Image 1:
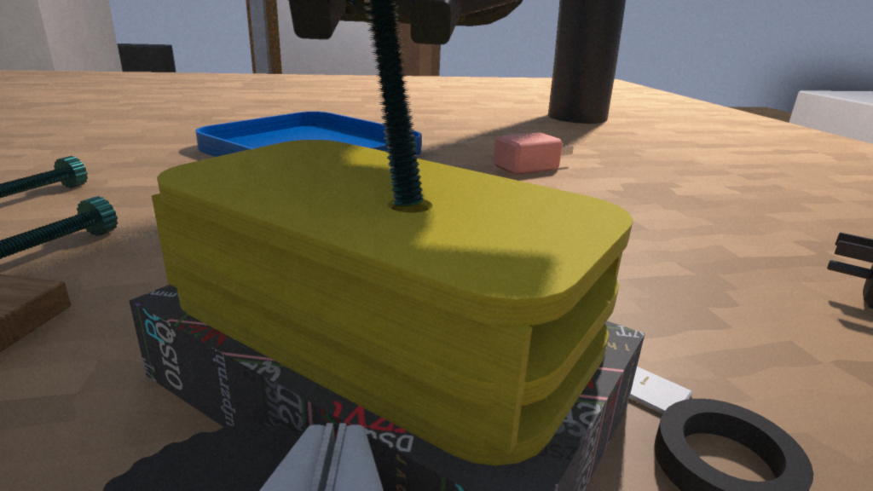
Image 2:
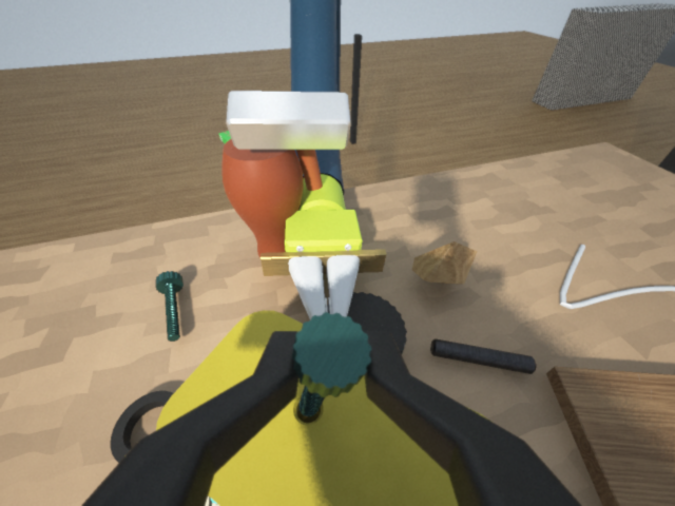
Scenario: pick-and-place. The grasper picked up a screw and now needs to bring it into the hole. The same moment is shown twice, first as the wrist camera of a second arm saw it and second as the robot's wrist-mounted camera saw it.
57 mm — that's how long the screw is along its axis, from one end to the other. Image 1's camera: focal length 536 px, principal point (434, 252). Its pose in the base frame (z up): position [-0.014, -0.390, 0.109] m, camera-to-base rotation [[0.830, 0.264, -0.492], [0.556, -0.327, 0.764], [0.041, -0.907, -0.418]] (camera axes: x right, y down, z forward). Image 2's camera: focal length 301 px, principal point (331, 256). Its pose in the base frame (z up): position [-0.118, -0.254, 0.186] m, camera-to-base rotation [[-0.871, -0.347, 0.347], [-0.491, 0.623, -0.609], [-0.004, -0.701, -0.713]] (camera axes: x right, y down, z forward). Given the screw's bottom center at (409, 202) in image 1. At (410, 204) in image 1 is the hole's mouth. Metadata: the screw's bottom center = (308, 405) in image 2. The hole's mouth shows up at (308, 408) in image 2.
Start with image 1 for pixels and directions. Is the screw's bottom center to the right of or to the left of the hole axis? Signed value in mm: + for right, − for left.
-0.3

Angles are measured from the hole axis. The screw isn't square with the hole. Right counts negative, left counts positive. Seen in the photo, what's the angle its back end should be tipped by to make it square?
-9°

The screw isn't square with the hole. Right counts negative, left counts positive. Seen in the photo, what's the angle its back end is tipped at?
9°

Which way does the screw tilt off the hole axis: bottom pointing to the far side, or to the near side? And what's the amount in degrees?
6 degrees to the near side
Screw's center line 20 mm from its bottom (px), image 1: (397, 123)
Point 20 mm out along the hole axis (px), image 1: (411, 126)
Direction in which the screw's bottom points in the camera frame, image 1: [0.12, 0.94, 0.33]
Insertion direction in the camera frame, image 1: [-0.04, 0.91, 0.42]
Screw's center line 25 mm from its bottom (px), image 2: (317, 386)
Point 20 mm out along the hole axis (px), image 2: (304, 388)
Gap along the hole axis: 0.8 mm
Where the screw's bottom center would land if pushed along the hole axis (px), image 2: (309, 406)
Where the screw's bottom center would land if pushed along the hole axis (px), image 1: (408, 205)

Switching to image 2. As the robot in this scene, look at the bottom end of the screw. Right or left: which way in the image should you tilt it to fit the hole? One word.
right
